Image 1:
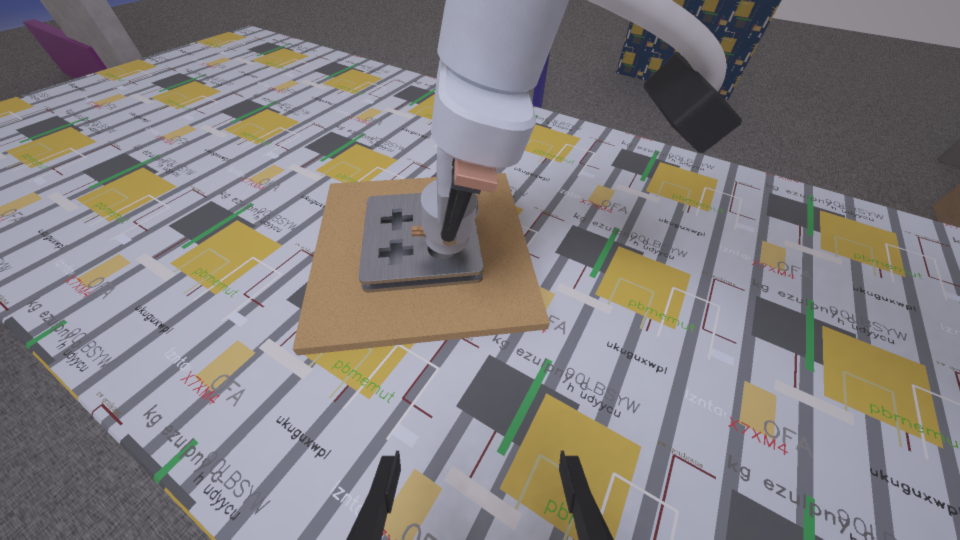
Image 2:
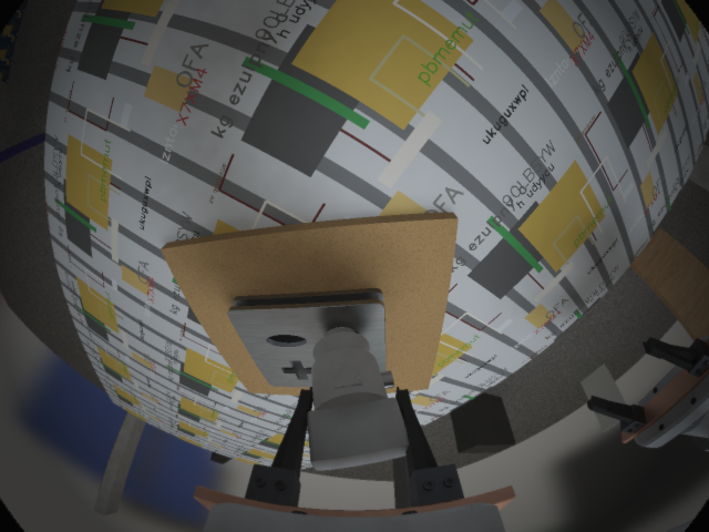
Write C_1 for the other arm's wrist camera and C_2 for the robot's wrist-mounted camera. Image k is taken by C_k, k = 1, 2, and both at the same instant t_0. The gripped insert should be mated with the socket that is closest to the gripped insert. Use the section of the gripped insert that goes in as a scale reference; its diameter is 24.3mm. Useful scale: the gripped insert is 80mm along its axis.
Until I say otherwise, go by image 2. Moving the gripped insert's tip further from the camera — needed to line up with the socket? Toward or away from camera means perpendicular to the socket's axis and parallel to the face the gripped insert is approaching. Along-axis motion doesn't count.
Yes
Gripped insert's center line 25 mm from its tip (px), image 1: [447, 224]
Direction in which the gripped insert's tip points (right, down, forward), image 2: [-0.16, -0.49, 0.86]
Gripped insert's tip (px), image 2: [339, 340]

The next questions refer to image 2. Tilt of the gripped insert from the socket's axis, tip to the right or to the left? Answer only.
Left

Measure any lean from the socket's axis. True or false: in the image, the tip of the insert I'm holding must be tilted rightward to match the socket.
True
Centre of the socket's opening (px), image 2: [342, 339]
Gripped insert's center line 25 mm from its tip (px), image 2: [345, 370]
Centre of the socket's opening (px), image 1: [442, 247]
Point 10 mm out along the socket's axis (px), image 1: [441, 239]
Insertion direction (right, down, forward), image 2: [0.00, -0.57, 0.82]
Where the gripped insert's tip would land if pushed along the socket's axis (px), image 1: [446, 246]

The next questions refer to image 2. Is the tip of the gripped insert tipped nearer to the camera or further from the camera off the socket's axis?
Further

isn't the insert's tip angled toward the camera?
no

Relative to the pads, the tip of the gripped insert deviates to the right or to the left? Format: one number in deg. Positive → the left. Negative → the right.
9.3
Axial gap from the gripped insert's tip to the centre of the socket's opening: 4 mm
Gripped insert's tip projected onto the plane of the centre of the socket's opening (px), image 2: [339, 336]
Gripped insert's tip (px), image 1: [446, 243]
